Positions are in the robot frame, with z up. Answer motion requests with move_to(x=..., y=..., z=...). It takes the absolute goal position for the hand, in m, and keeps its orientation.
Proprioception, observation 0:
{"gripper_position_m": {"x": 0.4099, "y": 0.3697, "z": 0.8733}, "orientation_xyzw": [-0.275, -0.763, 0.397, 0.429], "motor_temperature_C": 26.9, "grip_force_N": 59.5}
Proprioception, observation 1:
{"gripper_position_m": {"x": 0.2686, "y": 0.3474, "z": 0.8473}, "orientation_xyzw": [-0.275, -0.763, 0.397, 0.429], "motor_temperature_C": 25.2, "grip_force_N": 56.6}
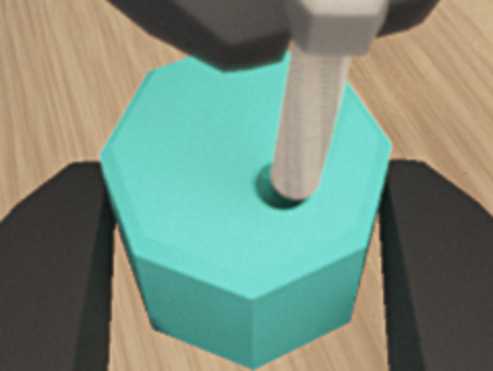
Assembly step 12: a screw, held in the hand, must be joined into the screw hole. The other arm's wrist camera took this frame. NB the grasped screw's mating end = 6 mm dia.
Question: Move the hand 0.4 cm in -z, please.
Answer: move_to(x=0.2686, y=0.3474, z=0.8433)
